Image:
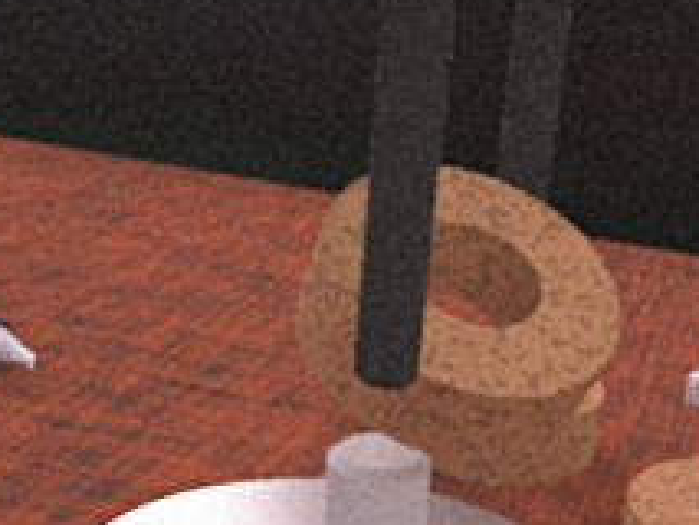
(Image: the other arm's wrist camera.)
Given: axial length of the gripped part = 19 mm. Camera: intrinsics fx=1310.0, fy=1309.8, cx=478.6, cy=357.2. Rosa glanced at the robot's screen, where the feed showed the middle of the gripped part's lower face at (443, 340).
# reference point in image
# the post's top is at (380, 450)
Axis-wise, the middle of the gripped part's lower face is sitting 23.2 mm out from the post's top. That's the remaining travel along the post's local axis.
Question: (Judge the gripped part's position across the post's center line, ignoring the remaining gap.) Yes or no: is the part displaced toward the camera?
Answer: No
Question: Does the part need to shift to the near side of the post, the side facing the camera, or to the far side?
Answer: near
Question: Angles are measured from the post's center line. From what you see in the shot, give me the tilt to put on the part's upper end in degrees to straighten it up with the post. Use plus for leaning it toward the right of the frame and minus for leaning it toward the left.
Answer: -13°
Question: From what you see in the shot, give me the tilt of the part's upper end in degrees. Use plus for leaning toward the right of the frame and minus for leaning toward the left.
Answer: 13°
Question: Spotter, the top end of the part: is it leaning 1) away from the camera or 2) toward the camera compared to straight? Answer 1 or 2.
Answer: 2
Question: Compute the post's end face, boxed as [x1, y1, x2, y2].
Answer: [338, 433, 421, 469]
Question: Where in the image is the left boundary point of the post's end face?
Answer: (338, 446)
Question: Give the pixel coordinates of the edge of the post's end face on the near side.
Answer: (377, 468)
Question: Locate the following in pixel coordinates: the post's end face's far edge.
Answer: (382, 433)
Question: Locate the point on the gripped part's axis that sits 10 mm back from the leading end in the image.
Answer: (459, 305)
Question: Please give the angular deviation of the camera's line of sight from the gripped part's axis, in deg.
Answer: 46
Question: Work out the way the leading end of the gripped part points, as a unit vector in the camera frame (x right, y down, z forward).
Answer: [-0.32, 0.65, 0.69]
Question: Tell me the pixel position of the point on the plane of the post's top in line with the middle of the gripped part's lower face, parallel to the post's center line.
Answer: (432, 448)
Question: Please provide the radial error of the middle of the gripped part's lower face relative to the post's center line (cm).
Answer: 1.08
